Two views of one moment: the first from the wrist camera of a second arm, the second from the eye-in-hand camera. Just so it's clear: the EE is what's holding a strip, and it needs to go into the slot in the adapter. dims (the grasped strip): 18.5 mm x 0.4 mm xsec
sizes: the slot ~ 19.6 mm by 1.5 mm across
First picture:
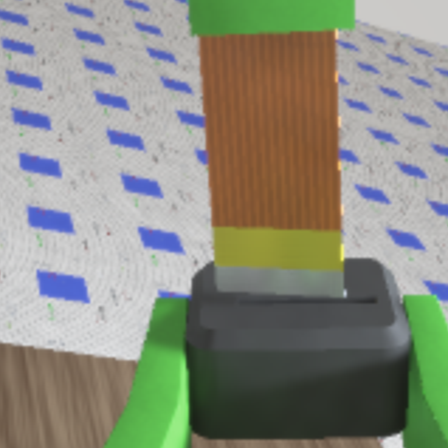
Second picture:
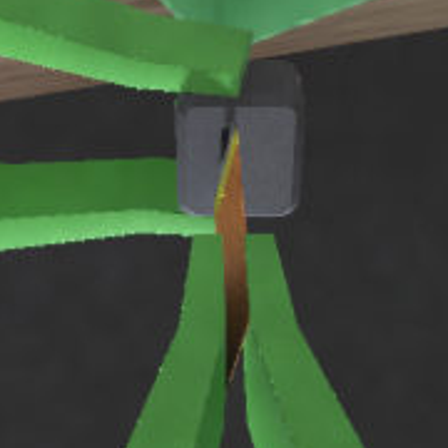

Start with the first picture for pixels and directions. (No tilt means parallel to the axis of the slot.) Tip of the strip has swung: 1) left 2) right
2
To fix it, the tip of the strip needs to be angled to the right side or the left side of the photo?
It needs to be angled to the left side.
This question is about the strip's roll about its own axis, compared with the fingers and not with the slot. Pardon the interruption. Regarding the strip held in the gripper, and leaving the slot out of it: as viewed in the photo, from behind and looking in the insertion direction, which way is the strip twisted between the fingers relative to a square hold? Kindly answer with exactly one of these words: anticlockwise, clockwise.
clockwise
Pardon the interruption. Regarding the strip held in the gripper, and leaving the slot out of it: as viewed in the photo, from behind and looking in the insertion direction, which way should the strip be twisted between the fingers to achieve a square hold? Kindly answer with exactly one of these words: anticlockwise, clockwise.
anticlockwise
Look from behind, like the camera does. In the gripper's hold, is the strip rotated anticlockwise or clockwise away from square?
It's rotated clockwise by 12.9 degrees.
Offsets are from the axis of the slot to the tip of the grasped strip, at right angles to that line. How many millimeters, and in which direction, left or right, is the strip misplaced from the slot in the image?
4 mm, left
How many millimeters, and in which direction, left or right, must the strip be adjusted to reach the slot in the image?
4 mm, right
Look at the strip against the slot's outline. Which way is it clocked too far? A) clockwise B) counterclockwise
A
